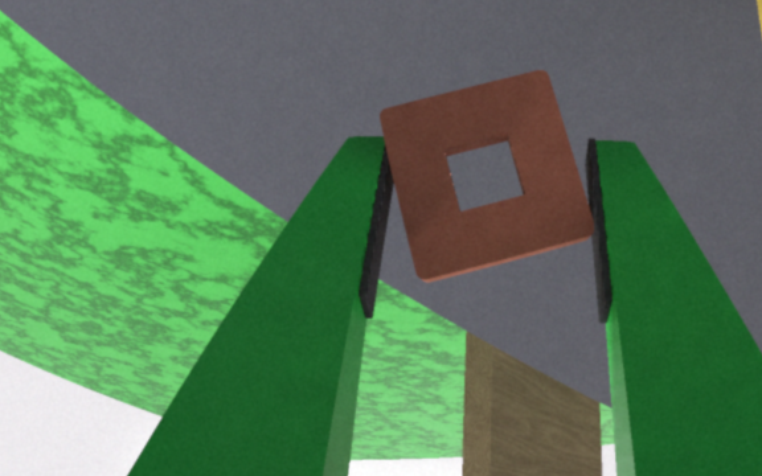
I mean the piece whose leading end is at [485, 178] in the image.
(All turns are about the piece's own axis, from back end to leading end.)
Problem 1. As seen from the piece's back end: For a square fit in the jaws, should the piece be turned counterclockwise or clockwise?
Clockwise

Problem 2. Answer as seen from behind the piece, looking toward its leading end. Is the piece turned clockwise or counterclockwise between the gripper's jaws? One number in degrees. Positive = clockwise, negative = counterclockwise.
-16

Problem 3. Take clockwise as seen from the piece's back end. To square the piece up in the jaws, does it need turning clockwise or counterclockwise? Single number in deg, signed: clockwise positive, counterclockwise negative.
16
